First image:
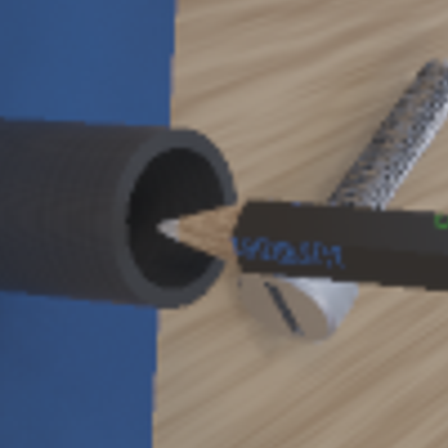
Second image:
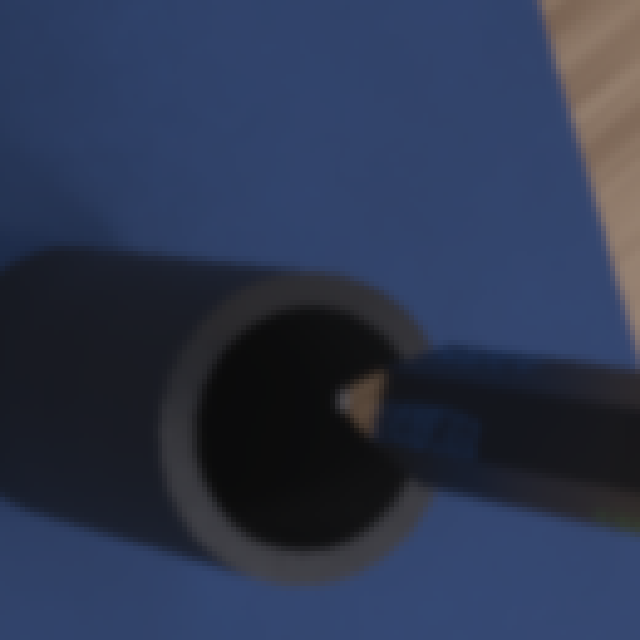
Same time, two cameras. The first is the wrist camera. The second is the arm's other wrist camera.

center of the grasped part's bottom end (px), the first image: (160, 227)
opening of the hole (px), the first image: (178, 218)
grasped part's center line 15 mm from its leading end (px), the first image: (292, 238)
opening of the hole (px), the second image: (309, 429)
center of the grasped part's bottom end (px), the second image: (344, 399)
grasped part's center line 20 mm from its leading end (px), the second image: (512, 429)
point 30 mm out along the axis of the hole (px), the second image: (570, 481)
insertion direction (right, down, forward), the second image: [-0.52, -0.06, 0.85]
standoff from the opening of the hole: 0 mm
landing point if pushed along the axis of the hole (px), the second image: (343, 399)
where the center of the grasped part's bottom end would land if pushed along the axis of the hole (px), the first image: (159, 227)
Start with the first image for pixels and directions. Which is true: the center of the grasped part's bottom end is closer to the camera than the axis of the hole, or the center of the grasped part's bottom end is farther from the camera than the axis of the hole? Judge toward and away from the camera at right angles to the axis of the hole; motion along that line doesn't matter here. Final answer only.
closer
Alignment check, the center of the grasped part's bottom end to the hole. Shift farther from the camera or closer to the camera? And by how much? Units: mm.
2 mm farther
